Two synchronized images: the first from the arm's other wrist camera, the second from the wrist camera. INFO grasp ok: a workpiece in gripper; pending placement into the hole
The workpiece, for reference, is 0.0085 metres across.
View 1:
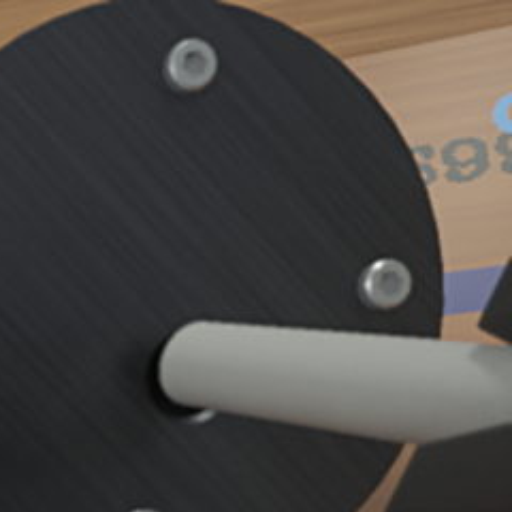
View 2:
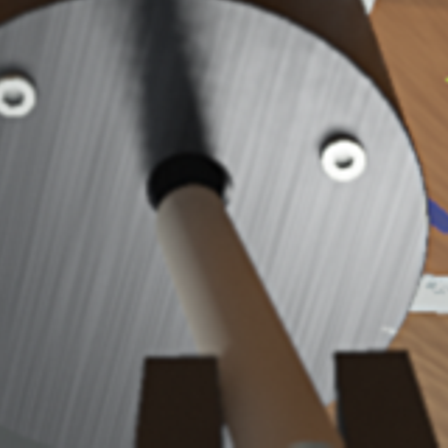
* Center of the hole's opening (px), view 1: (188, 377)
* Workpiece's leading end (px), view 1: (195, 363)
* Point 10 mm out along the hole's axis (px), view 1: (242, 362)
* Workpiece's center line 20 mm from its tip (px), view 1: (350, 383)
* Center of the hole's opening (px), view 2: (189, 188)
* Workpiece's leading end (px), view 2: (192, 224)
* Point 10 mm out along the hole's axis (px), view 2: (196, 250)
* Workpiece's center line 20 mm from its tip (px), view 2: (228, 309)
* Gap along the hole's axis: 4 mm
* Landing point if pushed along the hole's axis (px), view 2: (190, 201)
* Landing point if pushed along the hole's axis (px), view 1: (176, 369)

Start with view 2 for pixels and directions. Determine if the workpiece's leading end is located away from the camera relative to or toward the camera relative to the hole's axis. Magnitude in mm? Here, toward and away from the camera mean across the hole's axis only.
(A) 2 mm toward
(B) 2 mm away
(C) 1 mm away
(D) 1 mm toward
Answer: B

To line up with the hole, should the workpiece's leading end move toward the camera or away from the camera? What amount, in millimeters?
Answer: 2 mm toward

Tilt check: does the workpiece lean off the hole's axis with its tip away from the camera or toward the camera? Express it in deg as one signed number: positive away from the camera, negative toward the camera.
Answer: 16

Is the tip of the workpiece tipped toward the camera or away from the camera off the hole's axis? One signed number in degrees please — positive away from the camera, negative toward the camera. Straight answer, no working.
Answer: 16

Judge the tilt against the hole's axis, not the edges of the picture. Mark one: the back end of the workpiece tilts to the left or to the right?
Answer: right

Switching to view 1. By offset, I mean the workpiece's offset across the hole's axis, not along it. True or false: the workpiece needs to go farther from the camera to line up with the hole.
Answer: True

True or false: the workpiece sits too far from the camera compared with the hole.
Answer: False
